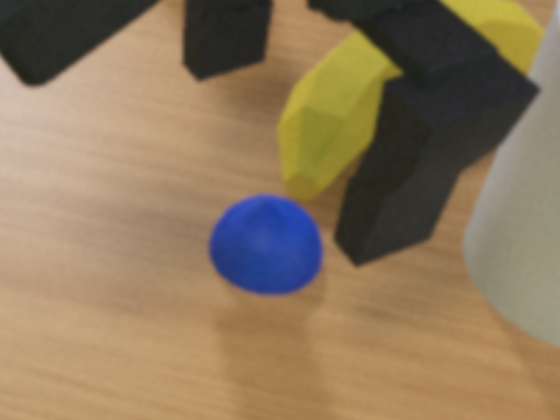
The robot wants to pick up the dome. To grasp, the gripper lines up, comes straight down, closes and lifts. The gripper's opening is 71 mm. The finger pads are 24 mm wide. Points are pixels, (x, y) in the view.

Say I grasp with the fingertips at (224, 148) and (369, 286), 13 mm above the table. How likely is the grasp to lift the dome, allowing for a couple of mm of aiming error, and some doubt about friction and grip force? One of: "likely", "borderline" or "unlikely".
unlikely
